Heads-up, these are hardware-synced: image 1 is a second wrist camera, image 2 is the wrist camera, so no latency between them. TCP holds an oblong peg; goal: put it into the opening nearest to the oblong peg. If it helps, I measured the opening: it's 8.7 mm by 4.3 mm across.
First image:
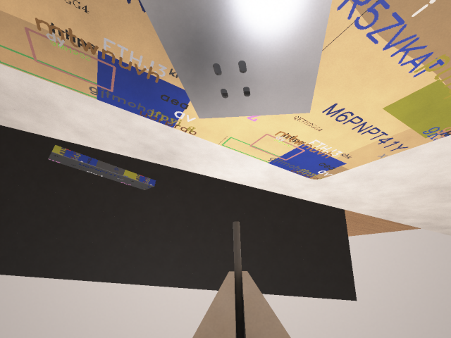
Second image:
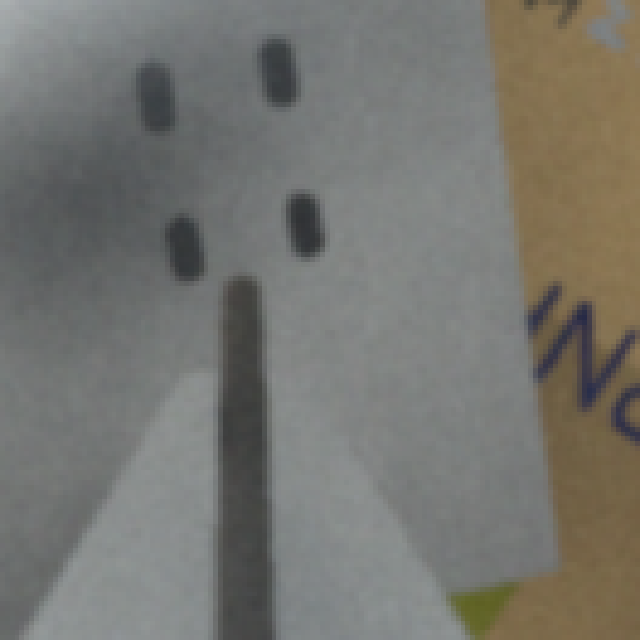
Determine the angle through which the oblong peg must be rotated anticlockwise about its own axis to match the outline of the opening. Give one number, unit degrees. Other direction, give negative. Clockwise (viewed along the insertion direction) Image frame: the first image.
9

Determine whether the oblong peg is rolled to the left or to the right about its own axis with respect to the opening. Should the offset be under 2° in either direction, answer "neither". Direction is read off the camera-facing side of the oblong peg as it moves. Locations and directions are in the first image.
right

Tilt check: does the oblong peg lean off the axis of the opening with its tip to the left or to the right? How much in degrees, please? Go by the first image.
left, 7°

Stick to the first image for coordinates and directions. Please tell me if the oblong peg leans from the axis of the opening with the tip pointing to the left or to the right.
left
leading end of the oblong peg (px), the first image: (236, 223)
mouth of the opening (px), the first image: (246, 91)
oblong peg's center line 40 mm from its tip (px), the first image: (240, 323)
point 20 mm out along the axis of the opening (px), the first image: (244, 116)
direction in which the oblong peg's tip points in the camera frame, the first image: [-0.02, -0.89, 0.46]
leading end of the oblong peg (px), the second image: (242, 320)
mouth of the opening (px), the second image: (155, 97)
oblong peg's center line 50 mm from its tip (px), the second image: (245, 622)
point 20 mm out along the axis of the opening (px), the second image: (170, 134)
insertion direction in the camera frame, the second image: [-0.14, -0.31, 0.94]
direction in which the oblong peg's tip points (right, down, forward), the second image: [-0.02, -0.33, 0.94]
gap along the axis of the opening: 85.0 mm
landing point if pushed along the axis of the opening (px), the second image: (156, 98)
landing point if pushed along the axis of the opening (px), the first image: (246, 91)
